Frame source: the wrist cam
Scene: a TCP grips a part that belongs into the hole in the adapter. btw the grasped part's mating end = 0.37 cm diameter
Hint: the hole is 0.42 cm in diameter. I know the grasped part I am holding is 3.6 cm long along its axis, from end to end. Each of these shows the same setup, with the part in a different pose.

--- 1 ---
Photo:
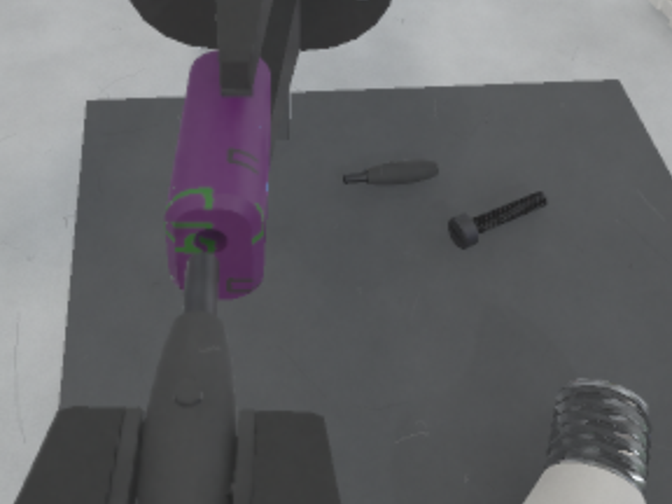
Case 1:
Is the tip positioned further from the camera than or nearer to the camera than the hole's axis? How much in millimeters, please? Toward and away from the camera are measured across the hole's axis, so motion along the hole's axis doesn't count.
5.6 mm nearer
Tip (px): (203, 263)
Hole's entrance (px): (210, 241)
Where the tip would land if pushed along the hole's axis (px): (209, 207)

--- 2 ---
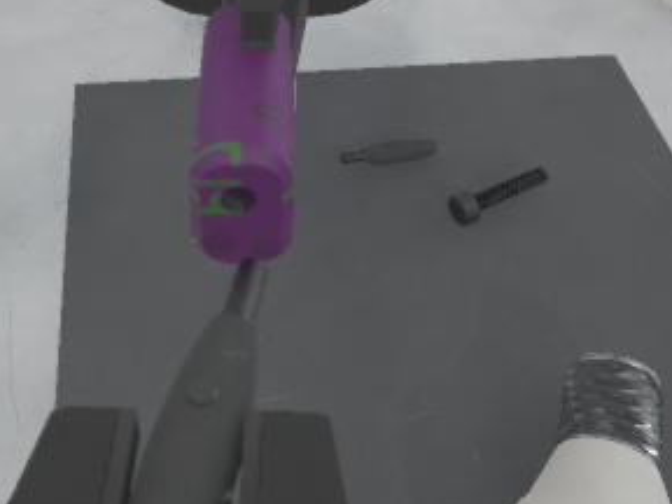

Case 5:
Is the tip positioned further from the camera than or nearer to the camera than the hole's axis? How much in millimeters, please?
4.0 mm further
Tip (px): (253, 268)
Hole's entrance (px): (238, 199)
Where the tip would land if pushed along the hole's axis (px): (254, 225)

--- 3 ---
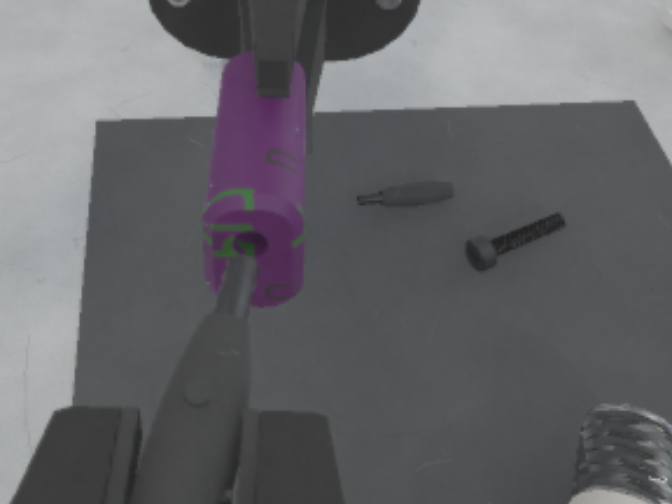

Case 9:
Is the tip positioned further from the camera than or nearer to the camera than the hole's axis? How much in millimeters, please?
2.6 mm nearer
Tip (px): (243, 265)
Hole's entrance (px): (250, 244)
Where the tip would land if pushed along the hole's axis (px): (246, 228)

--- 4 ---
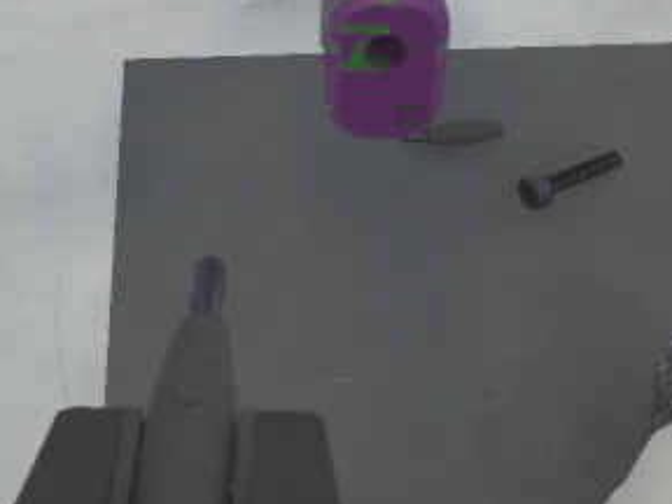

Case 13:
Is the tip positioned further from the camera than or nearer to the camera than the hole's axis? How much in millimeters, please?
27.8 mm further
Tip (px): (209, 267)
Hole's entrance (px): (385, 52)
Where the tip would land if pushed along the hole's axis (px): (211, 250)

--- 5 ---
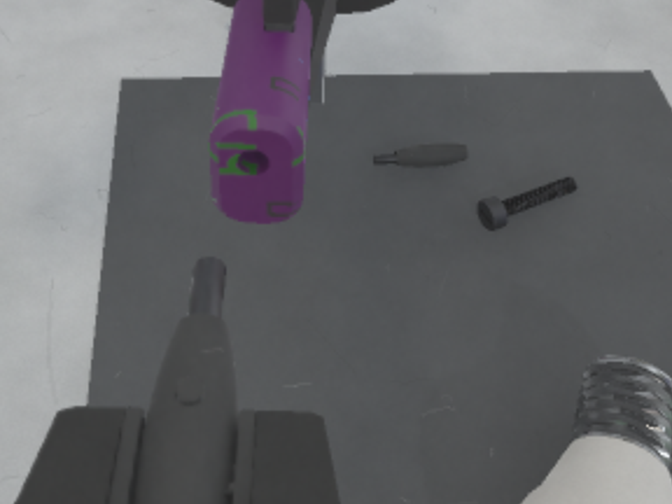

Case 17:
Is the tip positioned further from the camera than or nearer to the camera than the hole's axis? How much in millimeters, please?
0.5 mm further
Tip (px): (209, 267)
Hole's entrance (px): (253, 162)
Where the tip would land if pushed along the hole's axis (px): (226, 162)

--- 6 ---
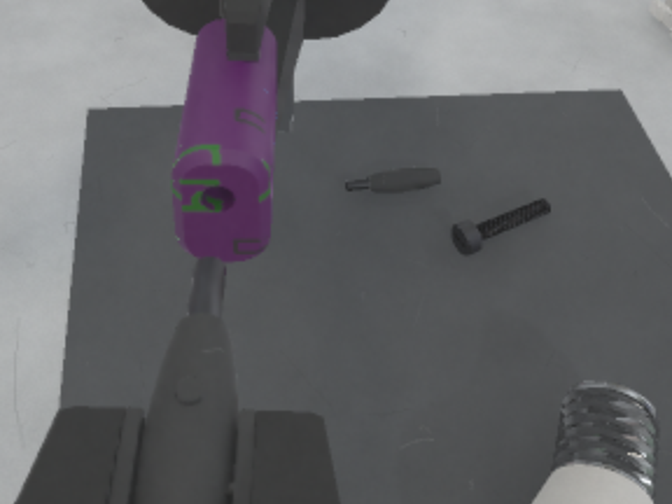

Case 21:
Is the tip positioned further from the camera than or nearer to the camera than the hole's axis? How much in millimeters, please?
0.0 mm
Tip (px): (209, 267)
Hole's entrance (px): (217, 198)
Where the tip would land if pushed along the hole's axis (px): (217, 198)

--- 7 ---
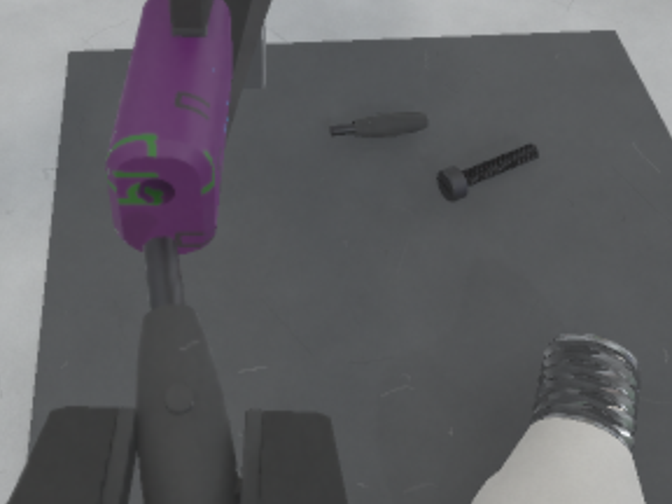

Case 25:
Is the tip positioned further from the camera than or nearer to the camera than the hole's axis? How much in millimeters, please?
2.3 mm further
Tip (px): (159, 245)
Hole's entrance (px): (156, 191)
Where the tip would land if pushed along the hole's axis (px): (165, 207)

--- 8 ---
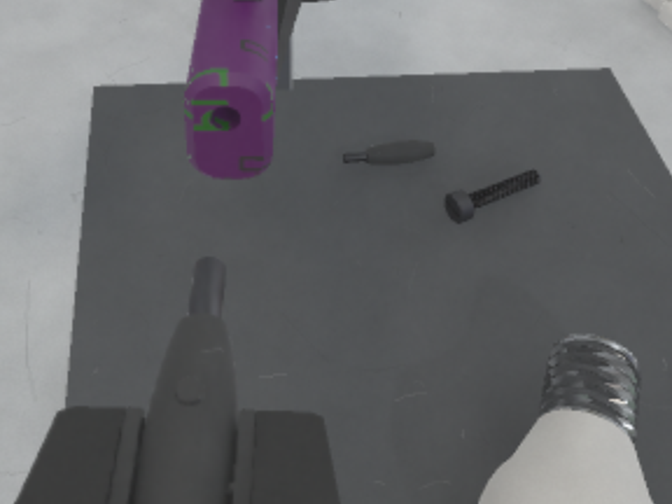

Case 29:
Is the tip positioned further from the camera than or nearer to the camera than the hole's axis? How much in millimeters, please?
0.0 mm
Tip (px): (209, 267)
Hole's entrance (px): (225, 118)
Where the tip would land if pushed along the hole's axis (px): (226, 119)
